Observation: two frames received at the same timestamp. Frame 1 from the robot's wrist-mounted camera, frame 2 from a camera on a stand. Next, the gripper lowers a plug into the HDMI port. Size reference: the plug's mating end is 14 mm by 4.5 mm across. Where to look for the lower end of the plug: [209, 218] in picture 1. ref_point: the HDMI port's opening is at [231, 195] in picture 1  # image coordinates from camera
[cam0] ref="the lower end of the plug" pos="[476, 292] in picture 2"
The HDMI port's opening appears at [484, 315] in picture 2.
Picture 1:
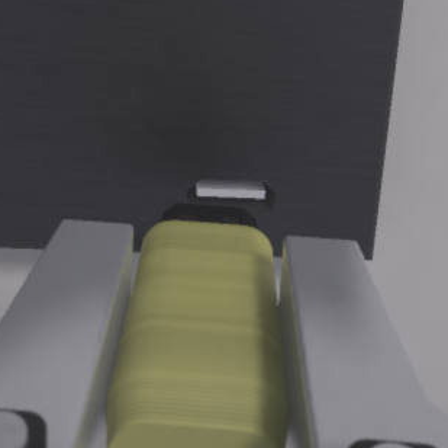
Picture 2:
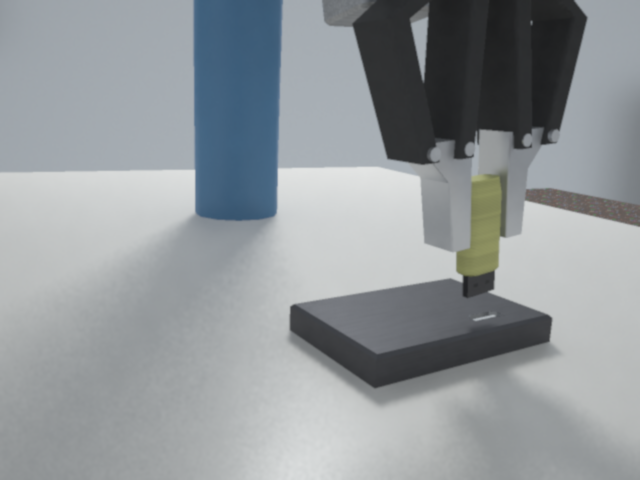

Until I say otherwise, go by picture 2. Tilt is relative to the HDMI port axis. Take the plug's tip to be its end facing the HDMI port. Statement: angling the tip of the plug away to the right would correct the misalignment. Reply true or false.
false
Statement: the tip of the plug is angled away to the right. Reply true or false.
true
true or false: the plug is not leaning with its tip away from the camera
false
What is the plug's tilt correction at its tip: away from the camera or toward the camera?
The tip needs 4° toward the camera.
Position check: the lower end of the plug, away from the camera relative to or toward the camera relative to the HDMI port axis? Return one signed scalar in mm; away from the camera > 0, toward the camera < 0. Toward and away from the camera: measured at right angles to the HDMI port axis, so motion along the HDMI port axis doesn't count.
-3
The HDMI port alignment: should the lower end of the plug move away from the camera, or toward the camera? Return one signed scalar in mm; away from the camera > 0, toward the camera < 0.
3
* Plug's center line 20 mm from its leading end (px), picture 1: [204, 301]
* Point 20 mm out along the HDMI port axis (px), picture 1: [245, 265]
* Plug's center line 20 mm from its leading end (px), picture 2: [478, 241]
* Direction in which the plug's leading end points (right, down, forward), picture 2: [0.05, 0.96, 0.28]
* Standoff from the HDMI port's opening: 10 mm
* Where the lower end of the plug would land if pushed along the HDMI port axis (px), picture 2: [474, 316]
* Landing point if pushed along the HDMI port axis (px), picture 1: [205, 188]
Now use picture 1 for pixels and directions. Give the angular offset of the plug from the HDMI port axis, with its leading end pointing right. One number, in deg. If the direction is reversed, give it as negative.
6
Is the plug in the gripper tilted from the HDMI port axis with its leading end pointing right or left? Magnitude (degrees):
6 degrees right
